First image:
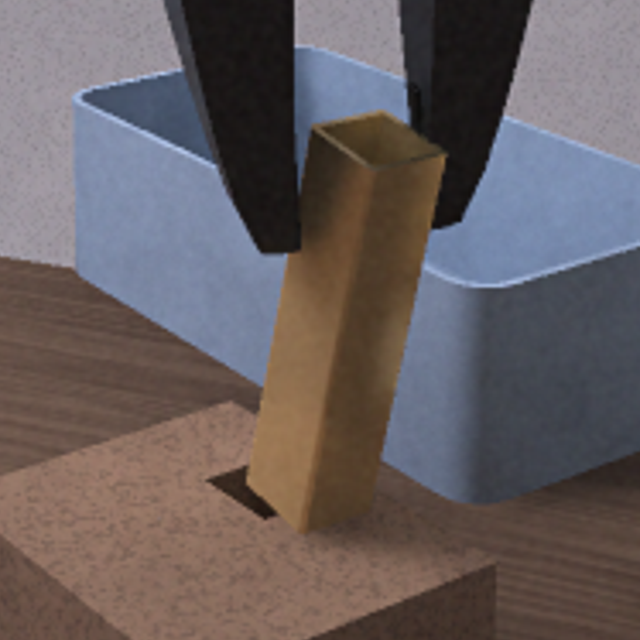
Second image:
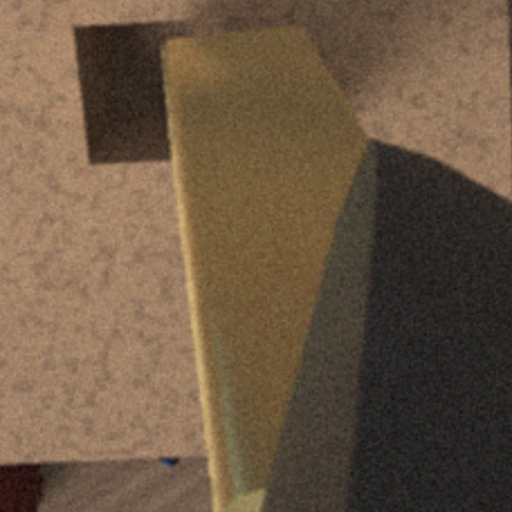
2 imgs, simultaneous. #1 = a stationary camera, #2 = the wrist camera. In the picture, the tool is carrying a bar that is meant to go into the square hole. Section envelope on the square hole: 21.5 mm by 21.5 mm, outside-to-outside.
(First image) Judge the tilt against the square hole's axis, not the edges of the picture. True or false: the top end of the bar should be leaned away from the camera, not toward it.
True
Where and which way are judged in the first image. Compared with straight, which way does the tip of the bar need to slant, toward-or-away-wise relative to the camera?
Toward the camera
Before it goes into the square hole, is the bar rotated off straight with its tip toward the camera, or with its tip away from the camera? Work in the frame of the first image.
It's rotated with its tip away from the camera.
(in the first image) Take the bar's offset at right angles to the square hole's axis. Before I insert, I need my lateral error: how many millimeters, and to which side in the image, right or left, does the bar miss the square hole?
8 mm, right
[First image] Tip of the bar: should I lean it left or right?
Right.
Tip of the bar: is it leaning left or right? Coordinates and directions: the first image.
Left.
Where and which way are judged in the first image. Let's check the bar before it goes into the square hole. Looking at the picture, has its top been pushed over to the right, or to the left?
Right
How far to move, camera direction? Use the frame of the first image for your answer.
10 mm away from the camera.
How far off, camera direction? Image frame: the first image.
10 mm too close to the camera.
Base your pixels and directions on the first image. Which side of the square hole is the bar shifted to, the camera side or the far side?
The camera side, 10 mm.
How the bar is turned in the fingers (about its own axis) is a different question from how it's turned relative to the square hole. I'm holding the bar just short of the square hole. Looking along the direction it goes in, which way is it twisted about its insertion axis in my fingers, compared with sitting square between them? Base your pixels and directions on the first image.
Counterclockwise
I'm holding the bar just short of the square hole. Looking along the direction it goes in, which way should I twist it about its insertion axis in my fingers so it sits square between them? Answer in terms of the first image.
Clockwise
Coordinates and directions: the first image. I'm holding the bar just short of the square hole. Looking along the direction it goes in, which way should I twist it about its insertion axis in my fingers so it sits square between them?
Clockwise
